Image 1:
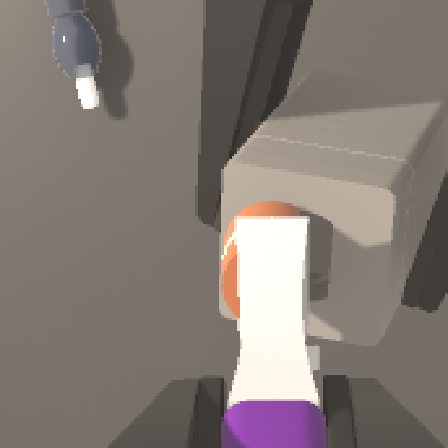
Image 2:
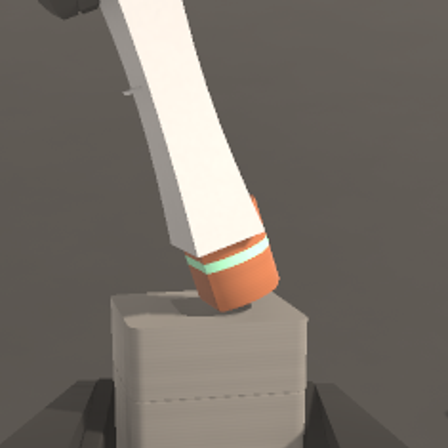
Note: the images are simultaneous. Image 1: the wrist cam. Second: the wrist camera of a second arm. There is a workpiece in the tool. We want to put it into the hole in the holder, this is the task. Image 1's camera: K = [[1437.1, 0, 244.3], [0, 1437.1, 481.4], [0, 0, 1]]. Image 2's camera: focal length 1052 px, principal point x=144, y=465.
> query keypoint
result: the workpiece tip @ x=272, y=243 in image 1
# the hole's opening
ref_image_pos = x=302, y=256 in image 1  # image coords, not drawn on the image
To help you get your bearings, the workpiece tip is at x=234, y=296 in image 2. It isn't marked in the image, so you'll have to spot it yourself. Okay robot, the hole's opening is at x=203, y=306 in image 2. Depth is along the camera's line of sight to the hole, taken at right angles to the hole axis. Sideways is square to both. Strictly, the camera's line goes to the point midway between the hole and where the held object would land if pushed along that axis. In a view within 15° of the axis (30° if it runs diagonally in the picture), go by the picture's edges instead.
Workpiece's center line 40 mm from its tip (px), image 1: x=274, y=437
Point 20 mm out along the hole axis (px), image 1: x=248, y=336
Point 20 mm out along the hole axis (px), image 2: x=202, y=131
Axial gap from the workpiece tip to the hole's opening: 1.3 mm
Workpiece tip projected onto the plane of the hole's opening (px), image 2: x=234, y=307
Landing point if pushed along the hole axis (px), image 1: x=275, y=238

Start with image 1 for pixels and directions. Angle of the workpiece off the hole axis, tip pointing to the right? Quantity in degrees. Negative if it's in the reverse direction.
-16

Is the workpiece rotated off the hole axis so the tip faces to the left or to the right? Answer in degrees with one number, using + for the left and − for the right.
+16

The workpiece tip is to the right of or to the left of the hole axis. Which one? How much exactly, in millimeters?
Left, 3.8 mm

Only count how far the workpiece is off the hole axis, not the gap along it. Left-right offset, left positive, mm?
3.8 mm

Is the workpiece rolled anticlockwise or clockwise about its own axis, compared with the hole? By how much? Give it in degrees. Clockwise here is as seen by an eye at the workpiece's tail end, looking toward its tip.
Anticlockwise, 3°

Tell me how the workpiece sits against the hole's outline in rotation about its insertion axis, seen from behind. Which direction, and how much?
Counterclockwise, 3 degrees
